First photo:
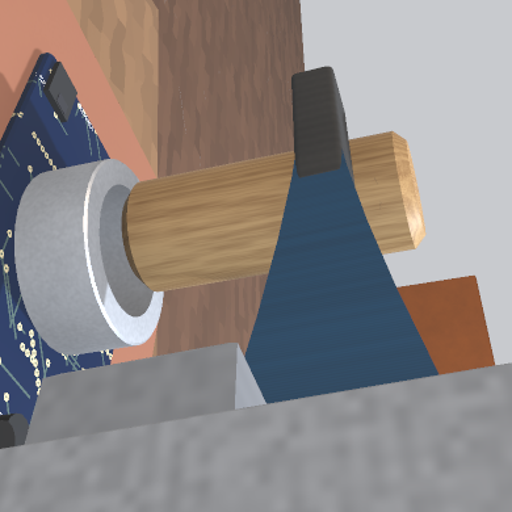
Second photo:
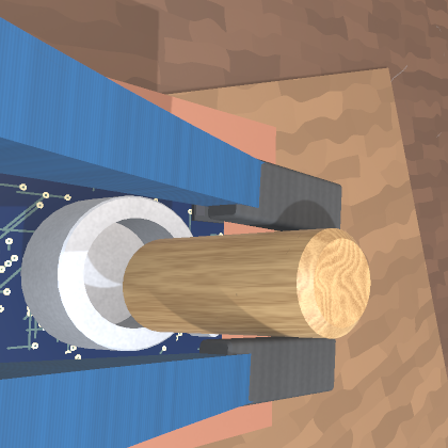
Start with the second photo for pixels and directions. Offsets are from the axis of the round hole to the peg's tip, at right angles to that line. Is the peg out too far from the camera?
Yes
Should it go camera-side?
Yes.
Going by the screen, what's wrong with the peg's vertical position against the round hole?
It's low
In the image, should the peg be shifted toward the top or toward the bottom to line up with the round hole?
Toward the top
